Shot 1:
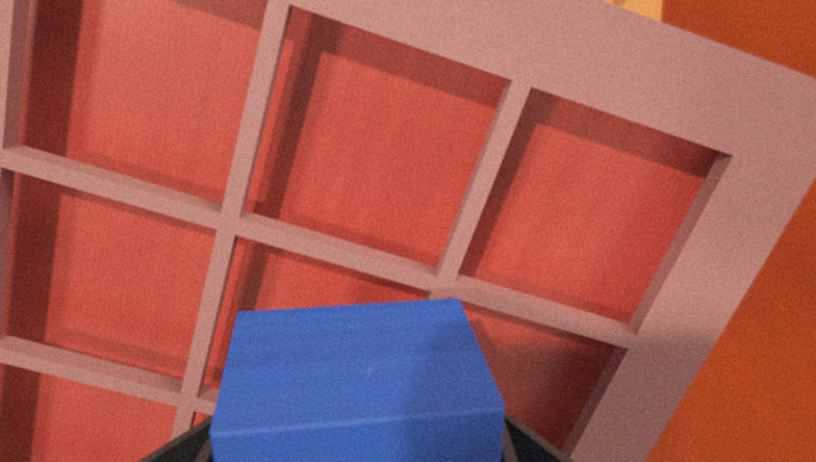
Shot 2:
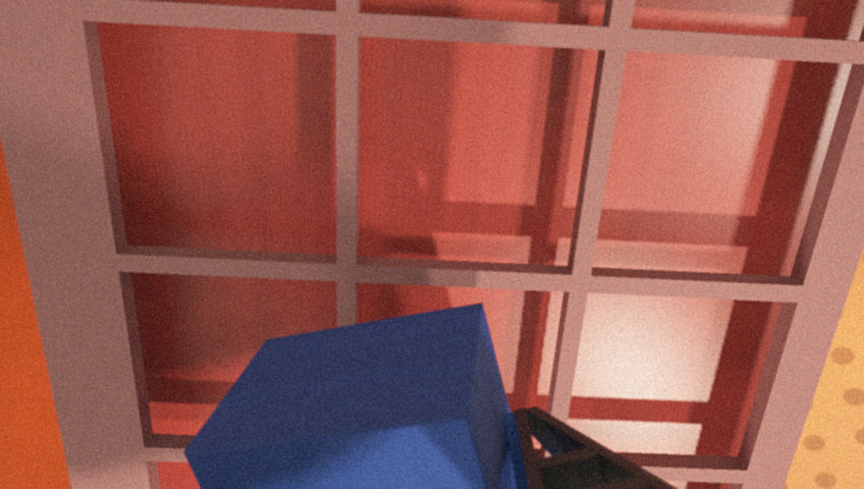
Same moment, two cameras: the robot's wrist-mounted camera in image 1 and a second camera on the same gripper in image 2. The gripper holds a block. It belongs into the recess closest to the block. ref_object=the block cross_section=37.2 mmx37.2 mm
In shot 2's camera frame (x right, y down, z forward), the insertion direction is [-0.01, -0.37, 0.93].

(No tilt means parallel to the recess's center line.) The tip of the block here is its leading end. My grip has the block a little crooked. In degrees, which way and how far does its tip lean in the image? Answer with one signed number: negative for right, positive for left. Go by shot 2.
-7.9°
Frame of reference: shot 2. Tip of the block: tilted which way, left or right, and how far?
7.9° to the right
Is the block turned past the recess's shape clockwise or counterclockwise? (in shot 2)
counterclockwise
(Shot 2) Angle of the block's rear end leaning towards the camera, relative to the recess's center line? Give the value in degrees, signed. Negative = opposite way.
-0.1
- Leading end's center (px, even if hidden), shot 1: (353, 391)
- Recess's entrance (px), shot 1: (309, 347)
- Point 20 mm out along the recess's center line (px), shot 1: (291, 413)
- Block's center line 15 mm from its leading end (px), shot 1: (359, 452)
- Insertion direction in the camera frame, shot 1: [-0.01, -0.37, 0.93]
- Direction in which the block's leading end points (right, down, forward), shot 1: [-0.14, -0.40, 0.91]
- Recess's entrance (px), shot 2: (455, 378)
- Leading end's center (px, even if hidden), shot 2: (401, 414)
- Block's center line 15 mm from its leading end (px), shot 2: (383, 476)
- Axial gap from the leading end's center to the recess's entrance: 10.9 mm
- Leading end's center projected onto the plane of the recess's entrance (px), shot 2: (403, 378)
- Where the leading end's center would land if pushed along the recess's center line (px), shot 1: (358, 357)
